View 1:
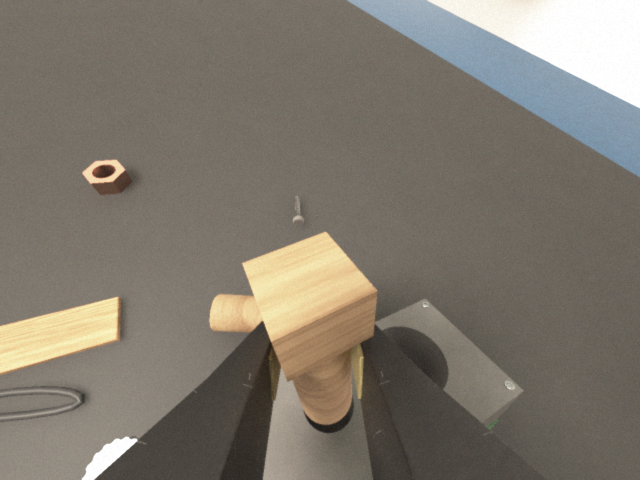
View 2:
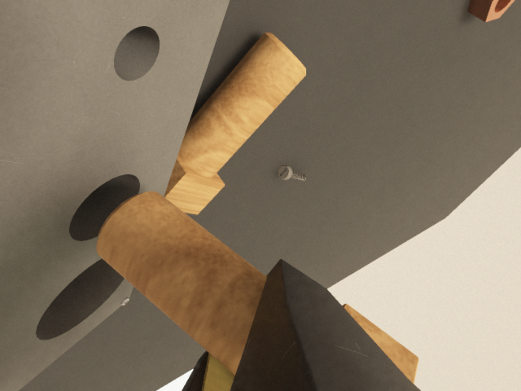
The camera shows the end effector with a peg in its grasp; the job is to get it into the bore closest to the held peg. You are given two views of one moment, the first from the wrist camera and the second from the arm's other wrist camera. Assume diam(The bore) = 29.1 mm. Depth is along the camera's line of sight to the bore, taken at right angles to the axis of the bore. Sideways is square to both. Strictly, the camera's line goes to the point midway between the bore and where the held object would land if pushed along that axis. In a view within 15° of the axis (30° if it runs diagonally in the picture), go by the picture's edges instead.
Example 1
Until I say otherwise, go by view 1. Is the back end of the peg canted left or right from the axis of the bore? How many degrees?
left, 3°

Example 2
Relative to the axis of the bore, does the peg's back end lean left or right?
left

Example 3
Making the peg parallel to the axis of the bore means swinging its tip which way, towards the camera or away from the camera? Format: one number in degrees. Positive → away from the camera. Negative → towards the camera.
-4

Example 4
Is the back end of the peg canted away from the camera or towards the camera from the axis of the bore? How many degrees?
towards, 4°
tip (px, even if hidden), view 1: [326, 395]
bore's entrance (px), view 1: [328, 402]
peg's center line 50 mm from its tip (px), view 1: [318, 351]
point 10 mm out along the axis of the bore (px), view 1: [328, 395]
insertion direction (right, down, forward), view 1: [0.03, 0.81, 0.59]
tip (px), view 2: [128, 221]
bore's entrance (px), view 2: [107, 207]
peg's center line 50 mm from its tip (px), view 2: [241, 315]
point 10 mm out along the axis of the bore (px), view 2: [128, 225]
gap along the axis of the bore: 9.2 mm
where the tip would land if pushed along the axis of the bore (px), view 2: [109, 205]
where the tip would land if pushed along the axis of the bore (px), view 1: [326, 402]
